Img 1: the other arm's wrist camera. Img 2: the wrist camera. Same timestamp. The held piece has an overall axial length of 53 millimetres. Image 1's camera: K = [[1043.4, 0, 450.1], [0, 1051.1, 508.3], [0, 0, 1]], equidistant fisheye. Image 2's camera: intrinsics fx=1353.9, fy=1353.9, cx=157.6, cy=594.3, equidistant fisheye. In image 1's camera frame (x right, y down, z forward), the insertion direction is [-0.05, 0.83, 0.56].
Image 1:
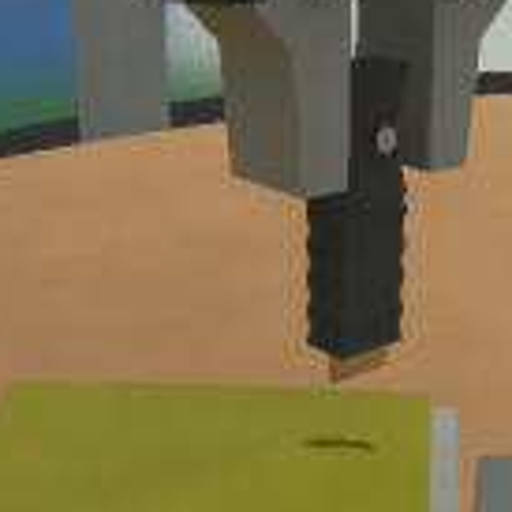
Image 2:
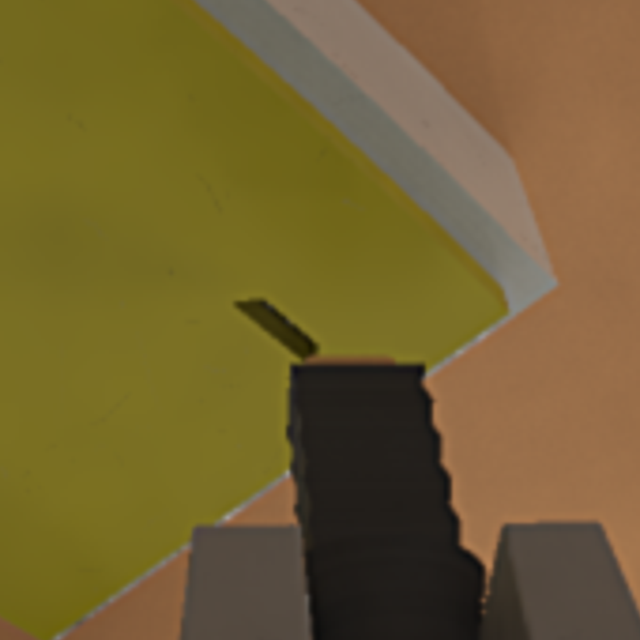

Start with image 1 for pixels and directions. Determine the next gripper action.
Roll the held piece 45° clockwise, as seen from its back end. Shift the held piece 3 mm to the left and 6 mm nearer to the camera. Then guide it straight in.
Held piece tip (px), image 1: [354, 372]
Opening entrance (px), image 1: [336, 443]
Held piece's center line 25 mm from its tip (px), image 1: [356, 233]
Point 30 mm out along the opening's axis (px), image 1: [336, 280]
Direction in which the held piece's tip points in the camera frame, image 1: [-0.05, 0.84, 0.54]
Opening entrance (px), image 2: [282, 329]
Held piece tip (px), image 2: [349, 366]
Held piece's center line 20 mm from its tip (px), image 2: [370, 495]
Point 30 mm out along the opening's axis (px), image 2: [296, 518]
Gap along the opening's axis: 10 mm
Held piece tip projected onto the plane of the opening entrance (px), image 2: [341, 308]
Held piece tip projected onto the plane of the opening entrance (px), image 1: [354, 424]
